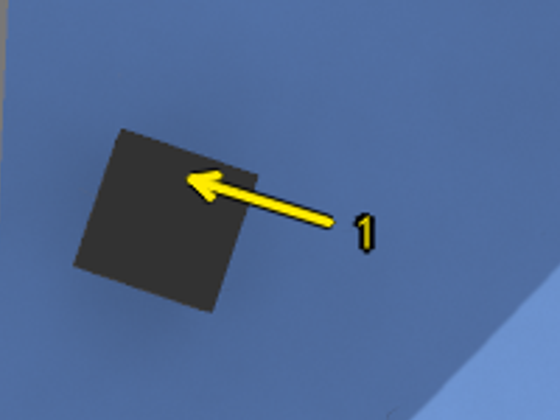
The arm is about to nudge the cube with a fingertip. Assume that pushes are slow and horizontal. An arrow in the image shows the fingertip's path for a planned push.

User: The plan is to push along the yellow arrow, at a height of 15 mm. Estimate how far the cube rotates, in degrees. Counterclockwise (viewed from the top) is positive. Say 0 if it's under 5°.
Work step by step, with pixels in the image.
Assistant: The push goes from (329, 222) to (192, 179).
In the image, it goes mostly left.
The center of mass is at (162, 222).
The push's line passes above the center of mass.
Pushing left, above the center of mass, turns it counterclockwise.
Answer: 48
